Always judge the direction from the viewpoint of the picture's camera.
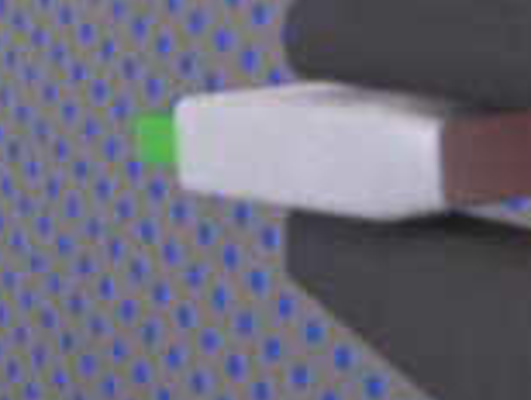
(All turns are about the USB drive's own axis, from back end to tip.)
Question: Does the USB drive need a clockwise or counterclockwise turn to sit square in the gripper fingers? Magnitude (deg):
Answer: Clockwise, 4°
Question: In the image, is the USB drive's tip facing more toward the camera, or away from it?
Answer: Away
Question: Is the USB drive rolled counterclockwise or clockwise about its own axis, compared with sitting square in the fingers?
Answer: Counterclockwise
